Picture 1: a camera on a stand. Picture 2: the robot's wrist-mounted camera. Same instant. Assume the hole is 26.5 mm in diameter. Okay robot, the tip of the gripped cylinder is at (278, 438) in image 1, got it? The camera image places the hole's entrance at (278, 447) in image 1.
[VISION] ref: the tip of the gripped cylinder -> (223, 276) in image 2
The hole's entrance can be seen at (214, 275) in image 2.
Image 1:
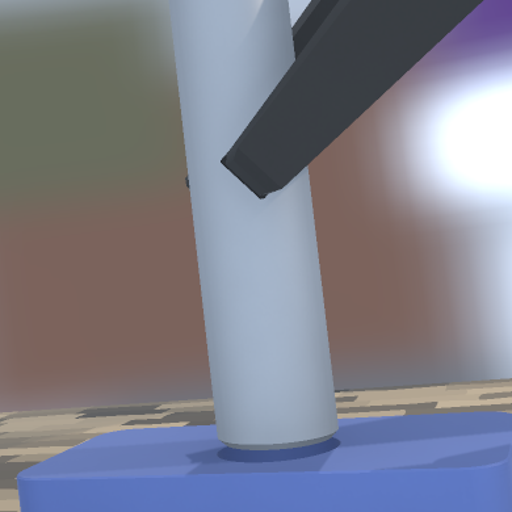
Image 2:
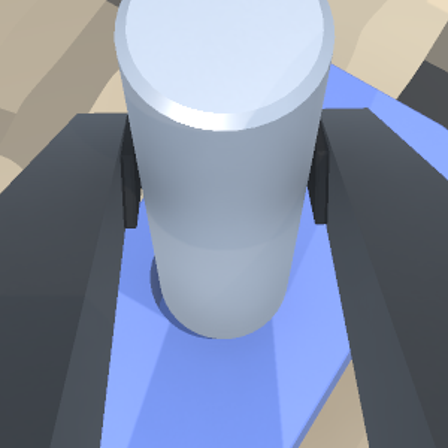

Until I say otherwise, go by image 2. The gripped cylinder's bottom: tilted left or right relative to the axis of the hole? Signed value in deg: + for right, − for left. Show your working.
Bottom at (223, 276)
50 mm back along its center line: (224, 188)
If it were straight, that would be at (224, 182)
The difference has a component of 0.4 px left
At about 6.18 px/mm, that's 0.4 / 6.18 = 0.1 mm
Its top leans asin(0.1 / 50) = 0° that way
=> 0
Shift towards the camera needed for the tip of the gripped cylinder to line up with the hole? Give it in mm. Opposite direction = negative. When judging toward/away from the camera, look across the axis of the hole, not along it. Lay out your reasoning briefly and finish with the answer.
Image 2: bottom at (223, 276), hole at (214, 275)
Image 1: bottom at (278, 438), hole at (278, 447)
Let g be the gap along the axis, d the offset away from image 2's camera, and s the offset to the right in image 2
s ≈ 2.0 mm
In image 2 it looks -0.4 mm out along the axis: 0.3 g + 0.95 d - 0.01 s = -0.4
In image 1 it looks 1.9 mm out along the axis: 0.98 g - 0.06 d + 0.19 s = 1.9
Solving: g = 1.5 mm, d = -0.9 mm
=> -0.9
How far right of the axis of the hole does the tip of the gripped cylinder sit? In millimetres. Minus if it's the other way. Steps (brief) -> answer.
Bottom at (223, 276), hole at (214, 275)
Gap along the axis ≈ 1.5 mm
Pushed straight in, it lands at (223, 279)
Its miss has a component of 9.6 px right
Scale that way ≈ 4.86 px/mm
Offset = 9.6 / 4.86 = 2.0 mm
=> 2.0
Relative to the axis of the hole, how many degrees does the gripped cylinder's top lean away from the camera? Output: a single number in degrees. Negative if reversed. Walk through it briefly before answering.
If it were straight, the gripped cylinder would be seen about 18° from end-on
It's seen about 16° from end-on
Its top leans 18 - 16 = 2° closer to the camera, so its bottom points farther from the camera
=> -2
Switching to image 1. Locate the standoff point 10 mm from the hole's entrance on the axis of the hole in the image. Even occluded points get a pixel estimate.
(271, 401)
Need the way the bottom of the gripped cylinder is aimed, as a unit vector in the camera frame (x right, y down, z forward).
[0.11, 0.99, -0.04]
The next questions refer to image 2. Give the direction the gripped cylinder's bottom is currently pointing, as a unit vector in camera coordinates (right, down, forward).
[-0.01, 0.45, 0.89]
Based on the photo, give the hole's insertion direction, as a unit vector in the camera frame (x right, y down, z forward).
[-0.01, 0.47, 0.88]
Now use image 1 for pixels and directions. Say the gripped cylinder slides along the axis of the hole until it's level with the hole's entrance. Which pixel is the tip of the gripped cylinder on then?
(279, 445)
